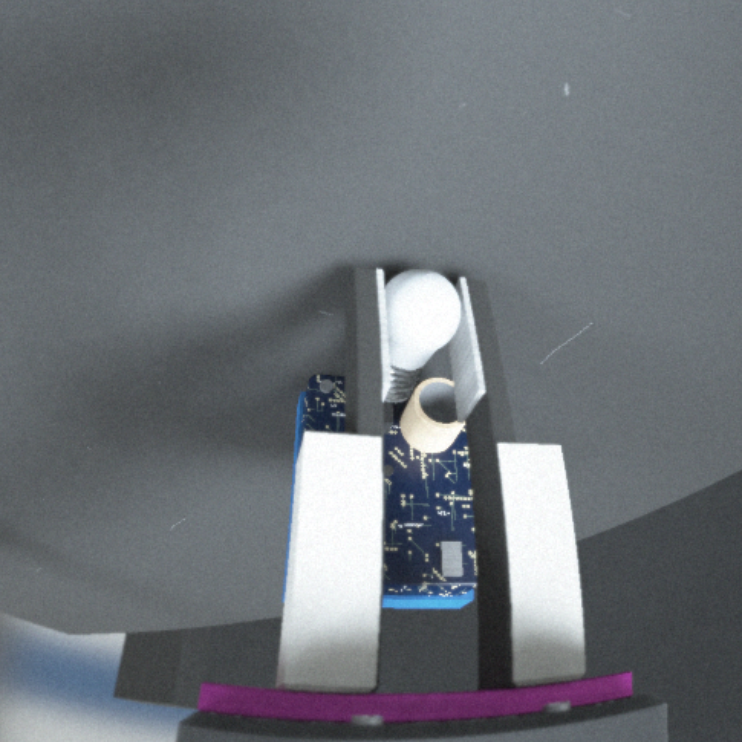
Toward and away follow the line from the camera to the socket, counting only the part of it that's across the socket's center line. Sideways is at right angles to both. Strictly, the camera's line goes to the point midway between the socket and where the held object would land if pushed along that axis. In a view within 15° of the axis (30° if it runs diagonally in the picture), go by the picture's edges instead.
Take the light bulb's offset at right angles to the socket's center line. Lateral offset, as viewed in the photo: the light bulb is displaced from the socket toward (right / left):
Left
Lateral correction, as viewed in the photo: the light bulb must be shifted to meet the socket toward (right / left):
Right
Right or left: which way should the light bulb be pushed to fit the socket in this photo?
It should be pushed to the right.
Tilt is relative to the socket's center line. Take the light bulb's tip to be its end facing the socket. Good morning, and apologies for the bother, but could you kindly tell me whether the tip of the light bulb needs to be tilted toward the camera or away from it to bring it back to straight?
Away
